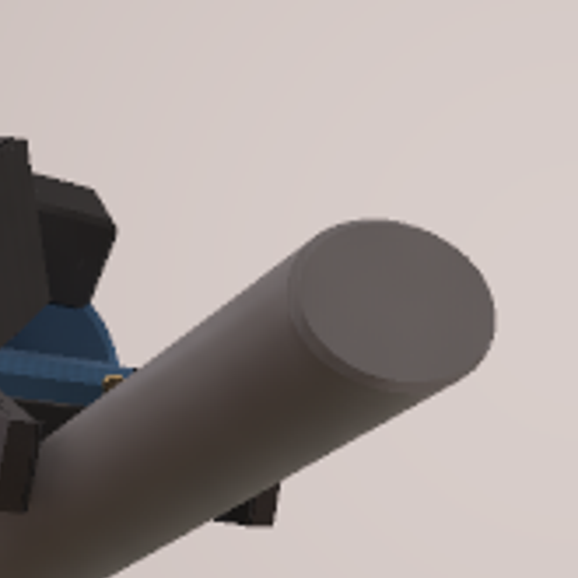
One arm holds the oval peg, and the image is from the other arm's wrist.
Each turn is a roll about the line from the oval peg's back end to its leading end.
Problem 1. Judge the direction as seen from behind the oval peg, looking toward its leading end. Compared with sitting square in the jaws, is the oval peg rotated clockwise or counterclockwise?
clockwise
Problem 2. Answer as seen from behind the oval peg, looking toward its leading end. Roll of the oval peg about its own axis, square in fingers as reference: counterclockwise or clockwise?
clockwise
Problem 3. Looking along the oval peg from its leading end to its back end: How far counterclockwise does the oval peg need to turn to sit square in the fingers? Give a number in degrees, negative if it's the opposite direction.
-19
